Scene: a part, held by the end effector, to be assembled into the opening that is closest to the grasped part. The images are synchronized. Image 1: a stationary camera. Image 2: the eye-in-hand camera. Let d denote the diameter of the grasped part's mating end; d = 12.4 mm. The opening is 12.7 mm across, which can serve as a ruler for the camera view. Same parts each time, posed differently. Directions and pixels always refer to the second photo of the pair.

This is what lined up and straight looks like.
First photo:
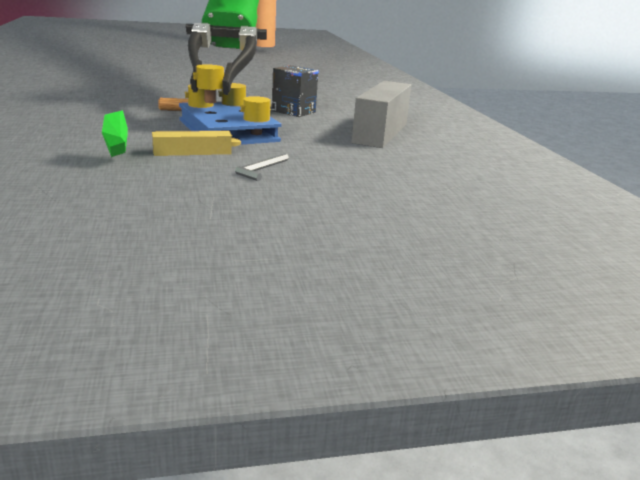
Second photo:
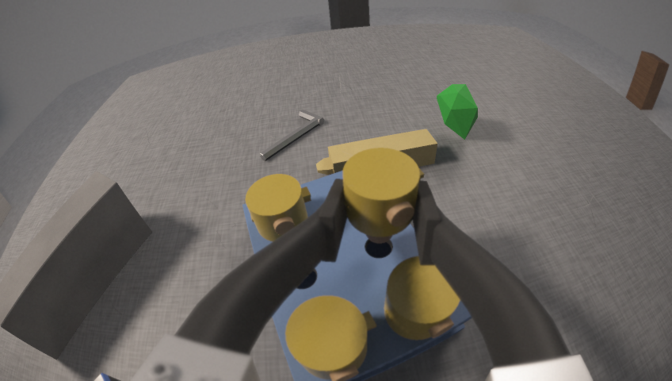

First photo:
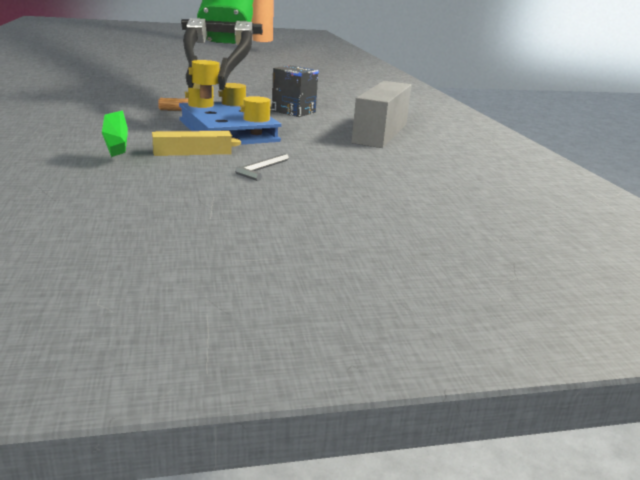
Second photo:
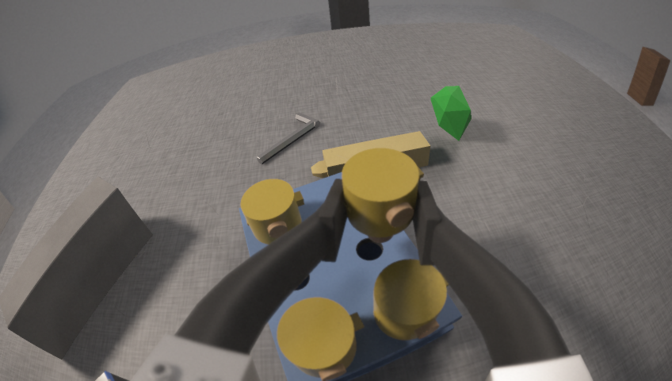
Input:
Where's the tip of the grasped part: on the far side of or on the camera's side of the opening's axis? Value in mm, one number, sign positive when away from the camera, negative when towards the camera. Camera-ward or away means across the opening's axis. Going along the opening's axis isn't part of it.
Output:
-0.9
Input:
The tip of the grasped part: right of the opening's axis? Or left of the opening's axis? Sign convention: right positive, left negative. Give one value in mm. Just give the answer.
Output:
5.0
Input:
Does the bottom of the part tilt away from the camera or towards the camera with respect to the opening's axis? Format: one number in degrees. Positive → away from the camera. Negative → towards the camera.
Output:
1
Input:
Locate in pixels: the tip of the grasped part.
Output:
(380, 231)
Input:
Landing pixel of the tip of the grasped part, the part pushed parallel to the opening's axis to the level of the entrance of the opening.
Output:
(379, 250)
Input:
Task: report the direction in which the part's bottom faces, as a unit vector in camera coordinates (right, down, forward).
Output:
[0.11, 0.70, 0.70]
